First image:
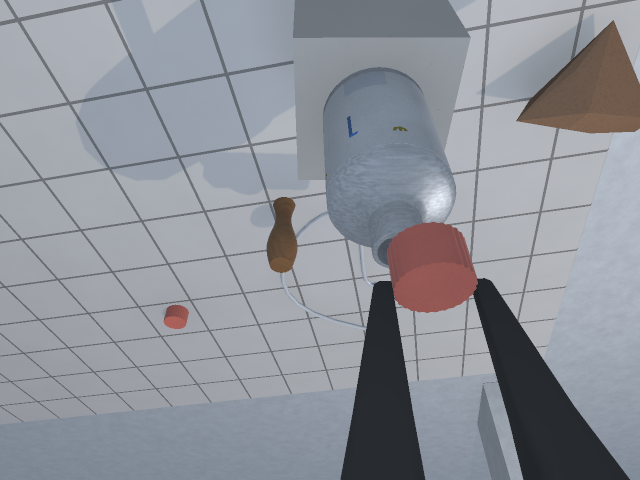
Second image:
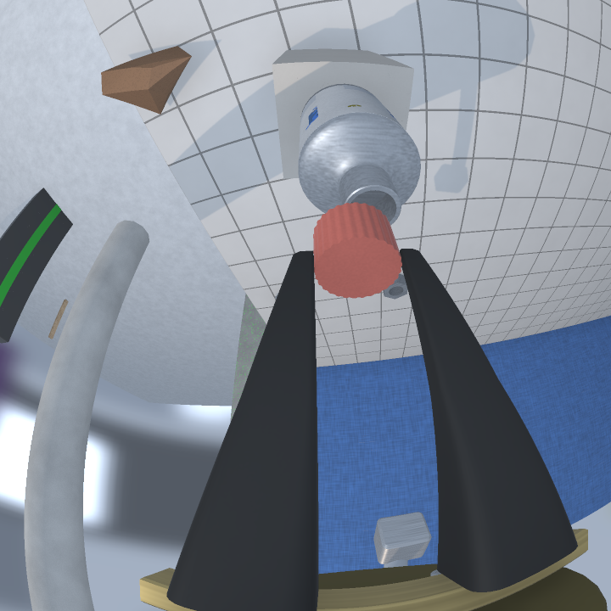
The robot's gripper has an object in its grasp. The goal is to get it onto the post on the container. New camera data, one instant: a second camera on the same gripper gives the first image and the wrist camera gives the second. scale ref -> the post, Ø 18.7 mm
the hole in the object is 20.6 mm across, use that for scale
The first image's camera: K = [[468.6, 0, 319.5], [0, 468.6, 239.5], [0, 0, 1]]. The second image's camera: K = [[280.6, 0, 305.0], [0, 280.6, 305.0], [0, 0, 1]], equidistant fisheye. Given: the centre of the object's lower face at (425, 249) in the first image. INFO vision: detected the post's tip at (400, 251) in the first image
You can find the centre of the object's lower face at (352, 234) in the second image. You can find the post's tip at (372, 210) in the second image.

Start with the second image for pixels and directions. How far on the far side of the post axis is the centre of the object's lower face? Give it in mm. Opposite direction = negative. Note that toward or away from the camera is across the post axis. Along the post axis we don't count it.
4
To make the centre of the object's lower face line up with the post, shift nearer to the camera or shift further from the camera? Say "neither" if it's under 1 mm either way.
nearer
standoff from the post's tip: 5 mm
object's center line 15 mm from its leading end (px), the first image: (434, 287)
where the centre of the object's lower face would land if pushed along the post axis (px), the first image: (423, 238)
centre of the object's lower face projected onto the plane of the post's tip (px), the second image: (350, 225)
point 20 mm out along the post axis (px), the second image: (385, 256)
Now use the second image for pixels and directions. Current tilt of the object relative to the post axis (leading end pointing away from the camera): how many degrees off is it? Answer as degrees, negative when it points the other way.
2
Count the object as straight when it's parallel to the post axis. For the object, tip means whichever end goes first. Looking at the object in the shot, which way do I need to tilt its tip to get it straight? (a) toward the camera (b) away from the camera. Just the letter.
a
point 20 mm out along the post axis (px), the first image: (409, 299)
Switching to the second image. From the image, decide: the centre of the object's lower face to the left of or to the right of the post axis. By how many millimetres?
left, 8 mm
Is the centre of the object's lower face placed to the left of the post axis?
yes
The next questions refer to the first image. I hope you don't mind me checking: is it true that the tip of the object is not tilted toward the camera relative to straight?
No
